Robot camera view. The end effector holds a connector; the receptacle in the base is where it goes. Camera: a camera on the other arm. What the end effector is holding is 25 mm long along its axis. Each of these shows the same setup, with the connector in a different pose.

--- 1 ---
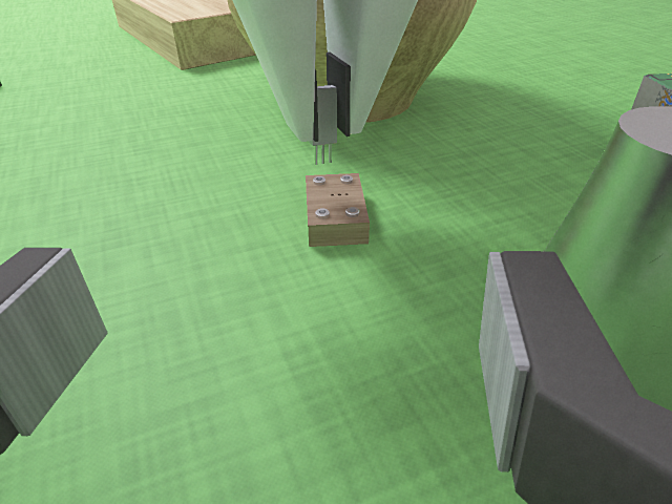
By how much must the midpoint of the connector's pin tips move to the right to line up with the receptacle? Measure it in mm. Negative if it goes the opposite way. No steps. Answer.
6
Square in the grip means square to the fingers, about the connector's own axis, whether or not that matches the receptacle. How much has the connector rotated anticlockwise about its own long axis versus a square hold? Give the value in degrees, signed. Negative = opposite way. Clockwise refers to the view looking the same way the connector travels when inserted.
2
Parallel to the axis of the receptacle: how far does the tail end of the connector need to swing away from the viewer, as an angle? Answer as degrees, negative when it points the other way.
-8
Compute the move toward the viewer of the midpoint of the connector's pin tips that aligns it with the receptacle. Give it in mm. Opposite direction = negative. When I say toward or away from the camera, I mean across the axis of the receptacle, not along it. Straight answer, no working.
2
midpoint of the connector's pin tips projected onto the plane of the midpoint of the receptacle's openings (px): (323, 191)

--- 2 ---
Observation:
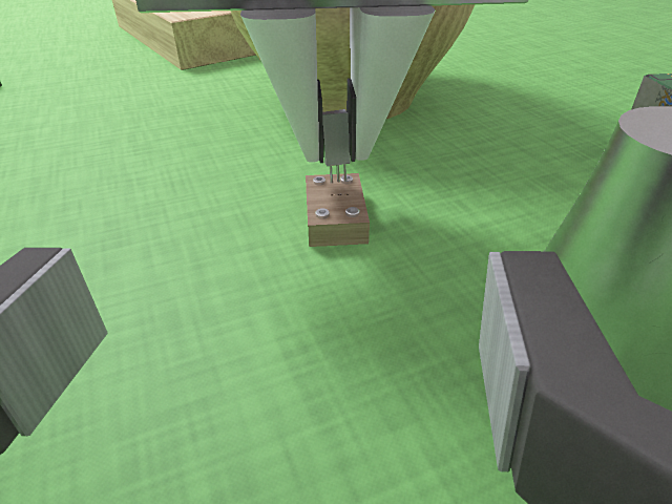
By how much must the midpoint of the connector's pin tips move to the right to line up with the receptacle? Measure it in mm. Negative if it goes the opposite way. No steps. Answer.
0
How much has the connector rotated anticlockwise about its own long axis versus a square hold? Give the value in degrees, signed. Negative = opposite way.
7
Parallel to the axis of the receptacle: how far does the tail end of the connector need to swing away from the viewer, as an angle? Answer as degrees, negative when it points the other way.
-6
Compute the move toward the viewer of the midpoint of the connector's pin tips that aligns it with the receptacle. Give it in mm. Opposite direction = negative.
6
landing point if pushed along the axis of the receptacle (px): (338, 186)

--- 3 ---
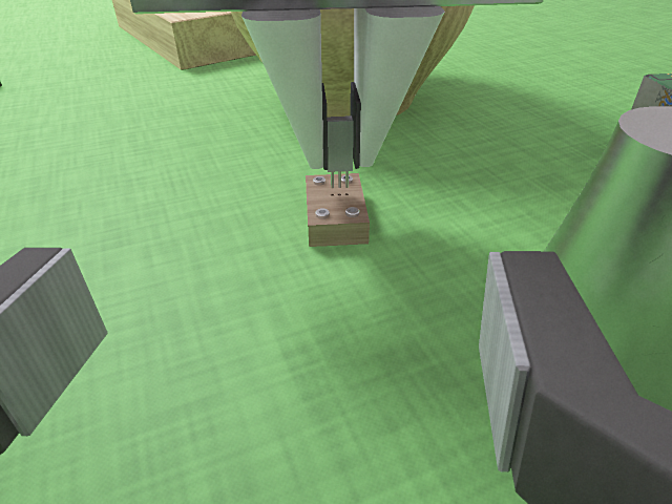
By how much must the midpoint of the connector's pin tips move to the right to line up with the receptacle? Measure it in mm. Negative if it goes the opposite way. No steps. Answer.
0
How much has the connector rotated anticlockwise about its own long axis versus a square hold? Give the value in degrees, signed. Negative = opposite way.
0
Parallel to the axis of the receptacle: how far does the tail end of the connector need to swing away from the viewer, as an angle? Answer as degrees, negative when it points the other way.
0
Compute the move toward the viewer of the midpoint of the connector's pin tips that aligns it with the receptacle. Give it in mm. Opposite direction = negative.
0
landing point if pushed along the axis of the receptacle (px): (339, 194)

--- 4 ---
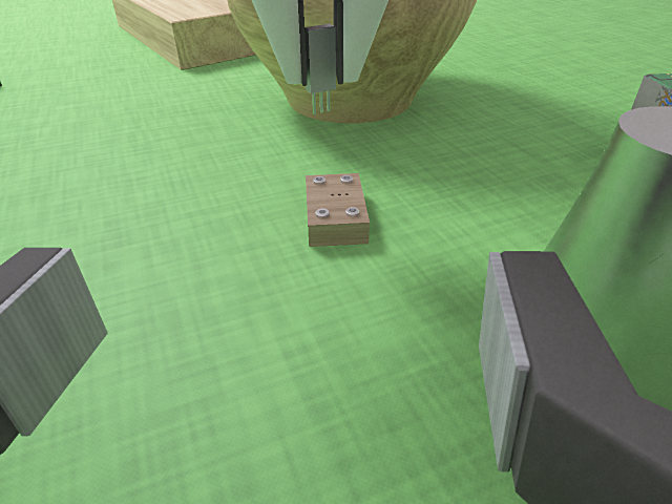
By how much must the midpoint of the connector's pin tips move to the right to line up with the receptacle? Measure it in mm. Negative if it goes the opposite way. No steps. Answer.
6
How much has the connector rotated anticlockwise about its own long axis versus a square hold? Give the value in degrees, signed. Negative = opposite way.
23
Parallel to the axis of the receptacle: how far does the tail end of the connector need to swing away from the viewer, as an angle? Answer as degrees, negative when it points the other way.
0
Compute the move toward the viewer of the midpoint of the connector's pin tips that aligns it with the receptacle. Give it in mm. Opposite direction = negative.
1
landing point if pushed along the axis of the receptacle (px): (323, 193)

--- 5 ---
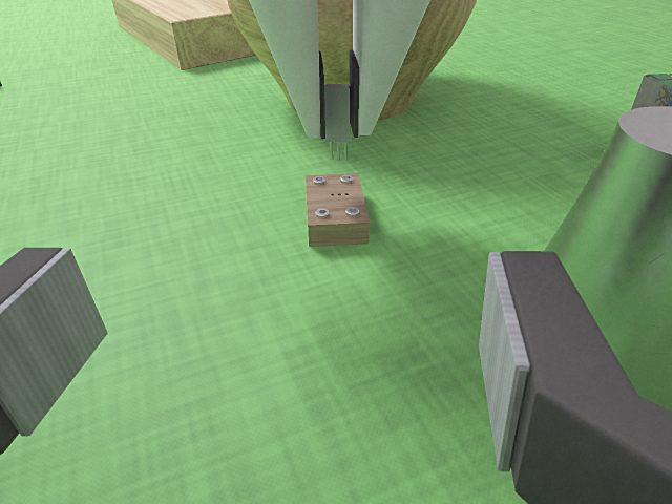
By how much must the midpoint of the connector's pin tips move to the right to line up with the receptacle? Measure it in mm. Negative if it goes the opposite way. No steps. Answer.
0
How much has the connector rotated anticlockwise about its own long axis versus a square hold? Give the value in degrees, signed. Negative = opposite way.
-14
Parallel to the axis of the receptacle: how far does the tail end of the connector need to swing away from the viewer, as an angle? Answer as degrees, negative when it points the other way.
-4
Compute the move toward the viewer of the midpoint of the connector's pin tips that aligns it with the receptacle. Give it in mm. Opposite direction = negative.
4
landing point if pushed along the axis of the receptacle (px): (339, 188)

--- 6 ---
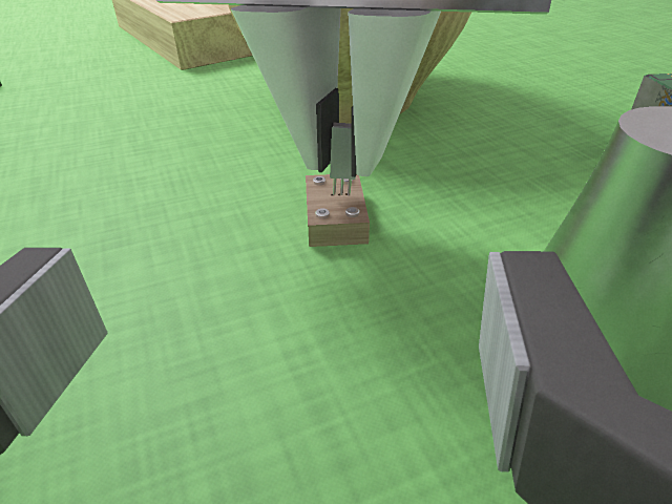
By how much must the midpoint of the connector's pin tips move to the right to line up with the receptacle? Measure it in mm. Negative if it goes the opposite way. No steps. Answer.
-1
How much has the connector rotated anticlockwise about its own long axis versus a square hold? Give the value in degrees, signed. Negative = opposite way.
17
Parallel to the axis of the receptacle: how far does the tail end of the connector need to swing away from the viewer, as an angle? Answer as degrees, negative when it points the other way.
0
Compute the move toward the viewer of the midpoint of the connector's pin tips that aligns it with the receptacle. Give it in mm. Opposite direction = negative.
-4
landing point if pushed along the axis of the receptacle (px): (341, 200)
